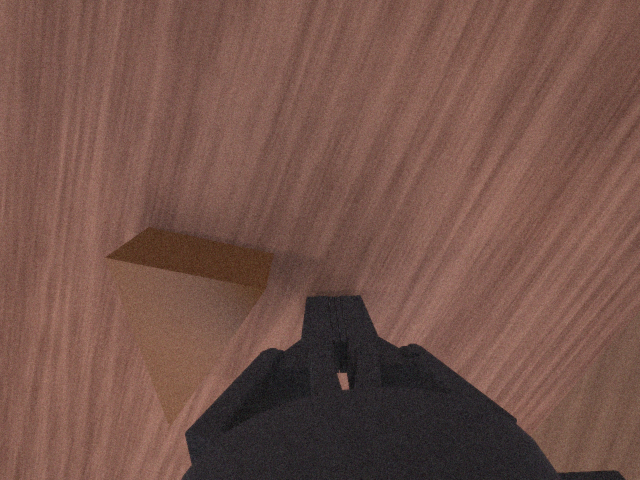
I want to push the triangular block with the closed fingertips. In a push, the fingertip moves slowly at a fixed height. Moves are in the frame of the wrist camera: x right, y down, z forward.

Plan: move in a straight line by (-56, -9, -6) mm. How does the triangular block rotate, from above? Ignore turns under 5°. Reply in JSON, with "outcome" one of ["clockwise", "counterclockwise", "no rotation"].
{"outcome": "counterclockwise"}

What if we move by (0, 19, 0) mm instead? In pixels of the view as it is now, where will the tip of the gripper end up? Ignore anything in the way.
(333, 353)
